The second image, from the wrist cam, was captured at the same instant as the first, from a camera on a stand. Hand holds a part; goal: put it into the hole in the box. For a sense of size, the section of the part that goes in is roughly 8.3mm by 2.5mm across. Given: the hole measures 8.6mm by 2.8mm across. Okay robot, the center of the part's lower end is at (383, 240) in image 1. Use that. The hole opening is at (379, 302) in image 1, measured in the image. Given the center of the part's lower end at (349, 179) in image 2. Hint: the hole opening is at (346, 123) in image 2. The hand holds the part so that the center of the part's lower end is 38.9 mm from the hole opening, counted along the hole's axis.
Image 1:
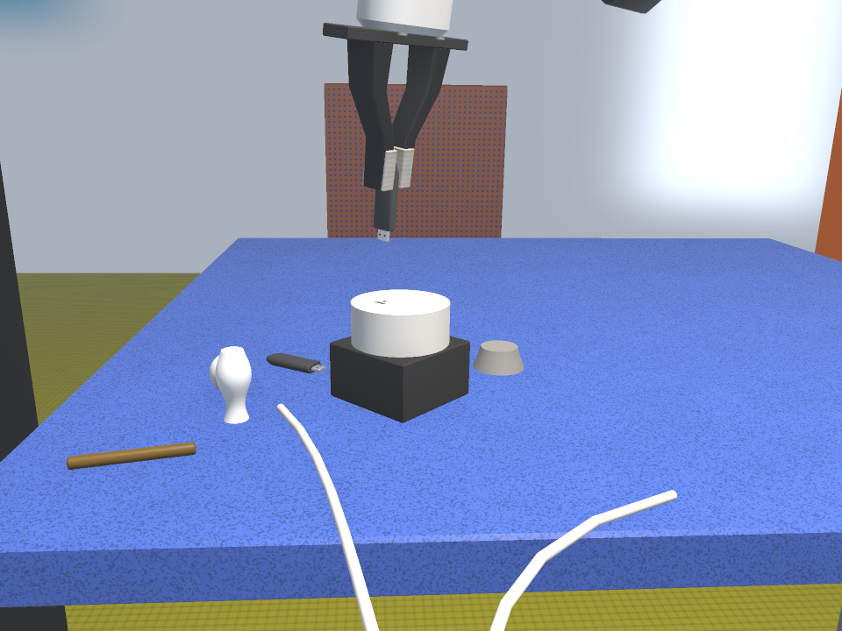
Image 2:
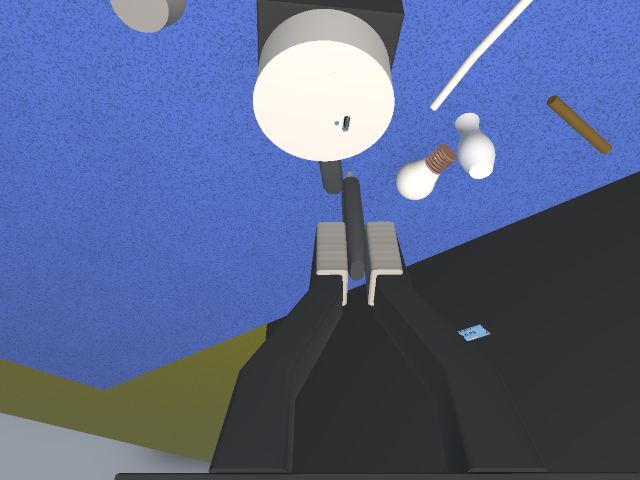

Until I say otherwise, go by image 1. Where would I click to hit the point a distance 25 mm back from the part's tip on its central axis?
(386, 198)
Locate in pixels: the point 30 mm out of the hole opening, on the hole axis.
(379, 254)
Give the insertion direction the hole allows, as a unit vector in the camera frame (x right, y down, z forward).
[-0.01, 0.96, 0.27]
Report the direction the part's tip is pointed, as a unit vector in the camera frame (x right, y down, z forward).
[-0.08, 0.93, 0.36]
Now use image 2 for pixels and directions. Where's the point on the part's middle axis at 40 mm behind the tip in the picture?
(355, 255)
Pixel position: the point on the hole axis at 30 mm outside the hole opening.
(347, 170)
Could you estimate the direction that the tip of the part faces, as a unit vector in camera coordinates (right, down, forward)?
[-0.01, -0.72, 0.70]
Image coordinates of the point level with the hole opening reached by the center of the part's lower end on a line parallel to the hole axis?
(347, 117)
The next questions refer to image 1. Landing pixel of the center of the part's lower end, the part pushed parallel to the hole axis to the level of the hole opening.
(383, 303)
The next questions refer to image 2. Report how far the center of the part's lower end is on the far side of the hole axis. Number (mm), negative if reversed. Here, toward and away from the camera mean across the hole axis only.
-3
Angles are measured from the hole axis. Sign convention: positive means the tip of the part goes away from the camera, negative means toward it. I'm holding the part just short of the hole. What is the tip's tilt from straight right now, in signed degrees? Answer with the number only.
6
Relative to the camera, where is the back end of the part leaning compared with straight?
Toward the camera
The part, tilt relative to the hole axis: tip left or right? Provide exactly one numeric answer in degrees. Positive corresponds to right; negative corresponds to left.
-2
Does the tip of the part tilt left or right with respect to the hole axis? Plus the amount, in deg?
left, 2°
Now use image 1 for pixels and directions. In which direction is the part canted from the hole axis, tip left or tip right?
left
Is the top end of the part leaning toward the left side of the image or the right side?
Right side
